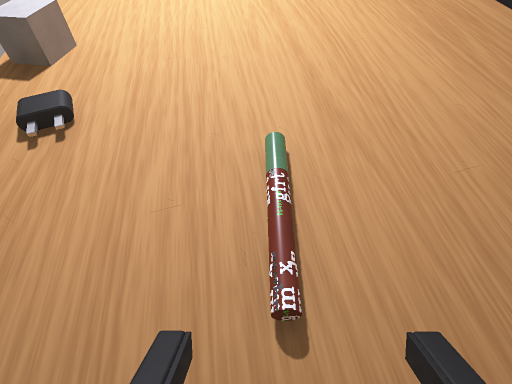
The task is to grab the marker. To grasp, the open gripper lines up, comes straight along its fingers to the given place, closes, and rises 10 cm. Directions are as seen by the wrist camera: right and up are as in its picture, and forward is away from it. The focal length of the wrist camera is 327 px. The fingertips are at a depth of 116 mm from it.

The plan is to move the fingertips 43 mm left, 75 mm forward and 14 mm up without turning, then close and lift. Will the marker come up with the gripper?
No

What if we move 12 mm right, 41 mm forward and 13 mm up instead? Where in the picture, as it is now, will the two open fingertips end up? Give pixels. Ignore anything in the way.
[234, 278] and [391, 278]
